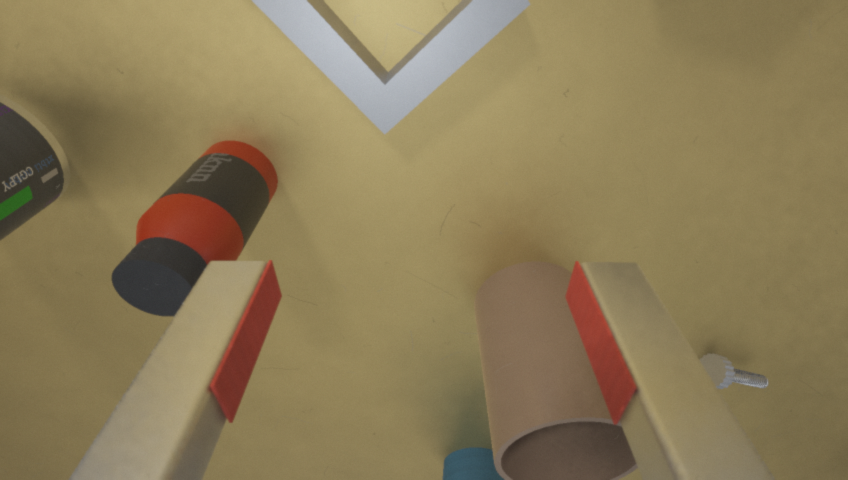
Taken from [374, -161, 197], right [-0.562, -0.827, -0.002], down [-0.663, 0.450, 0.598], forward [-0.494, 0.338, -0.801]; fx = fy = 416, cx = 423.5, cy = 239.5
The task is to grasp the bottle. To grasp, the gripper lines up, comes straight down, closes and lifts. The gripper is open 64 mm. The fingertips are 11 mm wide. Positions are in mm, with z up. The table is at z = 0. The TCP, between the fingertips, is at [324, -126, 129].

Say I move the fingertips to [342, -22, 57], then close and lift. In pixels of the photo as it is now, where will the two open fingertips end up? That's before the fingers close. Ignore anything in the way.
[118, 239] and [270, 240]

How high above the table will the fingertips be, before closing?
57 mm

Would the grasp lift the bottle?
Yes.

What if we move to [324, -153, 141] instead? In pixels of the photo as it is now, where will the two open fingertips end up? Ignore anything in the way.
[366, 260] and [733, 261]

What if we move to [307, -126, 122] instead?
[334, 300] and [587, 301]
